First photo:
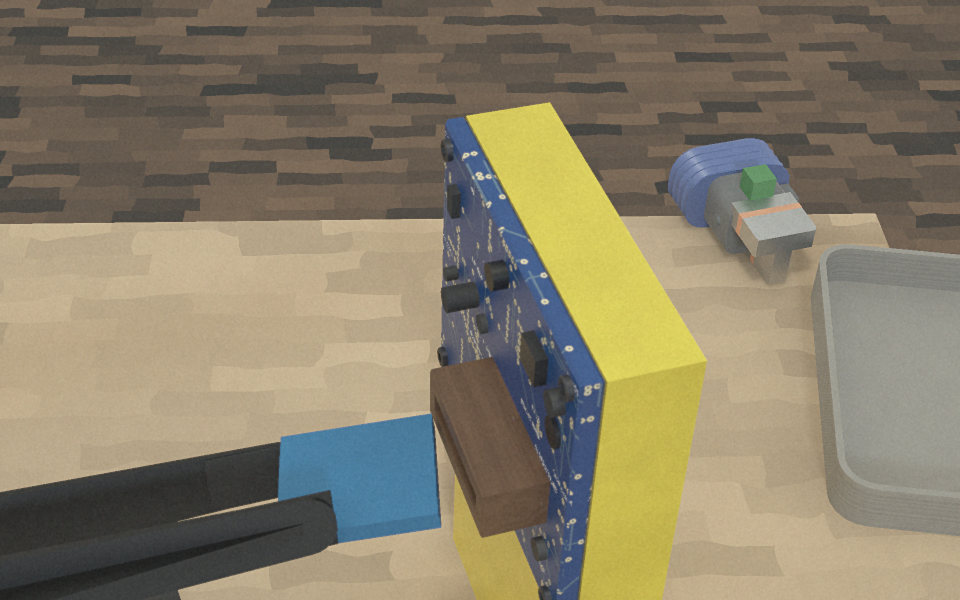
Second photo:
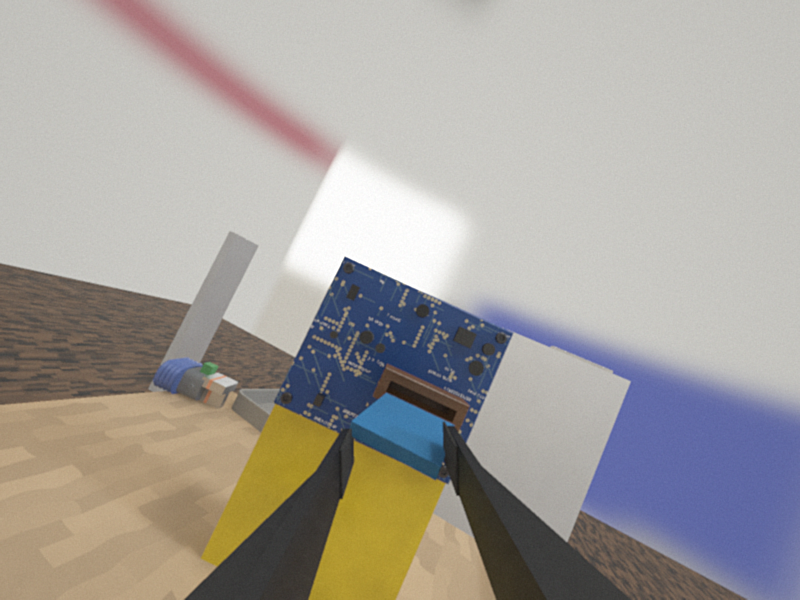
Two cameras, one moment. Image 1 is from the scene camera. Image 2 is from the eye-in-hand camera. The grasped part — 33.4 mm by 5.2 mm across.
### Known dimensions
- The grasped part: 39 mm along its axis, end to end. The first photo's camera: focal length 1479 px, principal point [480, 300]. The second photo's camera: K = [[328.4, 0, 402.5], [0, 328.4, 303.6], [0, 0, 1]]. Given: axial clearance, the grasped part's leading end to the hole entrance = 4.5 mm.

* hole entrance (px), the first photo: [454, 451]
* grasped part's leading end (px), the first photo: [436, 468]
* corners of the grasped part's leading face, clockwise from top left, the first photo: [431, 413], [435, 427], [441, 527], [438, 513]
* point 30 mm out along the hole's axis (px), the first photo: [333, 477]
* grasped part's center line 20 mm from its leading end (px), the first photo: [356, 481]
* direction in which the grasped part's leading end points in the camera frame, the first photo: [0.99, -0.16, -0.04]
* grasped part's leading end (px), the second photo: [417, 413]
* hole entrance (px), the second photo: [421, 401]
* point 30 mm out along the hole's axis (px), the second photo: [427, 419]
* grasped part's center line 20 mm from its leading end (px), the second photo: [406, 429]
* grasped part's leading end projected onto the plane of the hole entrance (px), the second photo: [417, 411]
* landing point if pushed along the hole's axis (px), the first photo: [454, 464]
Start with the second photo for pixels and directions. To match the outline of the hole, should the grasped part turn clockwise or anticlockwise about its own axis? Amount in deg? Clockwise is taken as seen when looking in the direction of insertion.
3° clockwise
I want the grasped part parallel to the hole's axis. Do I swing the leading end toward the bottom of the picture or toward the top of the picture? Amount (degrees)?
4° down
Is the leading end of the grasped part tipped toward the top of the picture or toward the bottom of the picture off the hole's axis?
up
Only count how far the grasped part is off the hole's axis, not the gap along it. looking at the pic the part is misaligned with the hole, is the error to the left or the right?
to the left
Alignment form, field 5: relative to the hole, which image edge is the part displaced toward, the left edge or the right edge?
Left edge
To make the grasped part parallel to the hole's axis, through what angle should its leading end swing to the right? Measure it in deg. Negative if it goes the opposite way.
-16
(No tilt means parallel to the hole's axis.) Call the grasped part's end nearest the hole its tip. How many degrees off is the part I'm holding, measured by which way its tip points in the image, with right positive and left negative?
16°
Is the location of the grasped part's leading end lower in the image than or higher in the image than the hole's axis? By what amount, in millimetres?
4.4 mm lower
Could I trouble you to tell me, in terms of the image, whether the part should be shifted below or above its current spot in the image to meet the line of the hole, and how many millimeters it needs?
Above, 4.4 mm
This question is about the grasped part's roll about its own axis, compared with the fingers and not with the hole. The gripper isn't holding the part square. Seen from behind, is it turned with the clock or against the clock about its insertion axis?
It's turned with the clock.
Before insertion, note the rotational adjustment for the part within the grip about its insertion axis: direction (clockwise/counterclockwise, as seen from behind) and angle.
Counterclockwise, 22°
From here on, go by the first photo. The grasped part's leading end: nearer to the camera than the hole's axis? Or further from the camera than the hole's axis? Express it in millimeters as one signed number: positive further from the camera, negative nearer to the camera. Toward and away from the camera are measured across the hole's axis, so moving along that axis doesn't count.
3.7
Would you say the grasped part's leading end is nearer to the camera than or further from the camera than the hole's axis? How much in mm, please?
3.7 mm further
